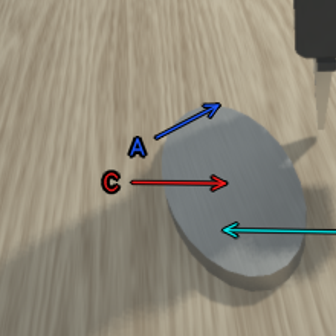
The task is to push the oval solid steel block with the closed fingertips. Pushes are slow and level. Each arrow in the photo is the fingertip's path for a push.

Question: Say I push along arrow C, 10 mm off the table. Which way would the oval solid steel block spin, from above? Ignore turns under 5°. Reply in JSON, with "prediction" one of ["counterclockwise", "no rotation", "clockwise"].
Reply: {"prediction": "no rotation"}

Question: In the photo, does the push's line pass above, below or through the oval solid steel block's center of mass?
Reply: Through it

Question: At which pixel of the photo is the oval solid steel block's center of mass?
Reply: [230, 185]

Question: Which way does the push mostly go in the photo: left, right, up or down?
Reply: right

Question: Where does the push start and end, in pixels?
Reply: From [132, 182] to [224, 183]
